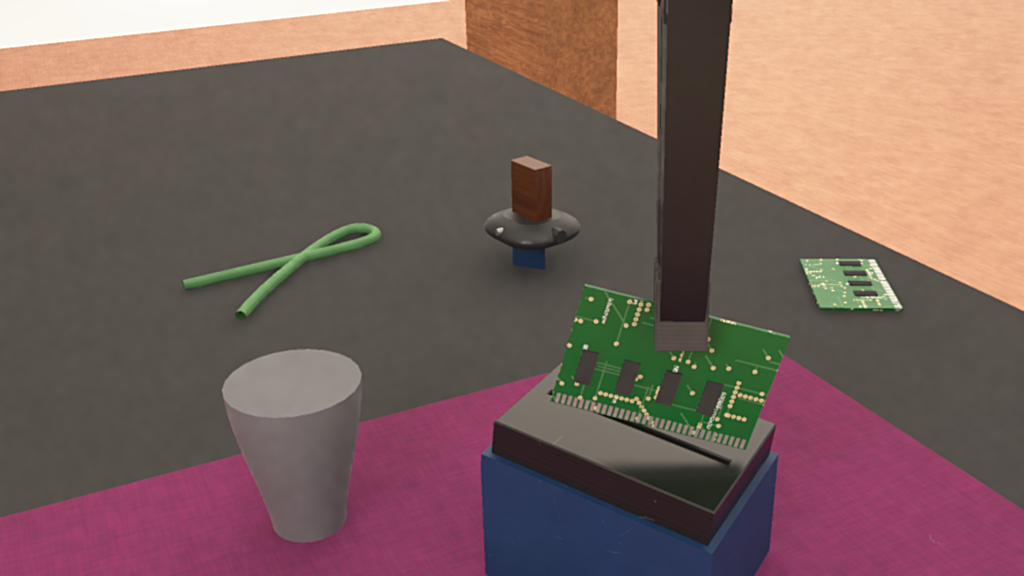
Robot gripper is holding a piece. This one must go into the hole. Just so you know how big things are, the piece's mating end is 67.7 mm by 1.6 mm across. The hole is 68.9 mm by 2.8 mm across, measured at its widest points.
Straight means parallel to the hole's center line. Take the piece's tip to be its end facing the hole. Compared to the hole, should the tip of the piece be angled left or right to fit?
Right.
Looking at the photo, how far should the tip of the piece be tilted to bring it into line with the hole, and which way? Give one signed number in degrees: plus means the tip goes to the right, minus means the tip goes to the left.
9°
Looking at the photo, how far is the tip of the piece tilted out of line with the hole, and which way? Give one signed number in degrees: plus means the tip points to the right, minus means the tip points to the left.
-9°
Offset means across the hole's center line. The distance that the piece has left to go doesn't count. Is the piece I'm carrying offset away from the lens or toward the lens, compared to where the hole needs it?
It's offset toward the lens.
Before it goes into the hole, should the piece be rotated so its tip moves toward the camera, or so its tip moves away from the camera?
It should be rotated so its tip moves away from the camera.
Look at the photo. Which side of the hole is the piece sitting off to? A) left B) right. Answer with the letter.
B
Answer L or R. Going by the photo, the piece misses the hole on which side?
R
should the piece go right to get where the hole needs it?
no
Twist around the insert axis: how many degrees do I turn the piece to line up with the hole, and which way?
26°, clockwise
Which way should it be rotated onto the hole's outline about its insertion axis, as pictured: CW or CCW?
CW
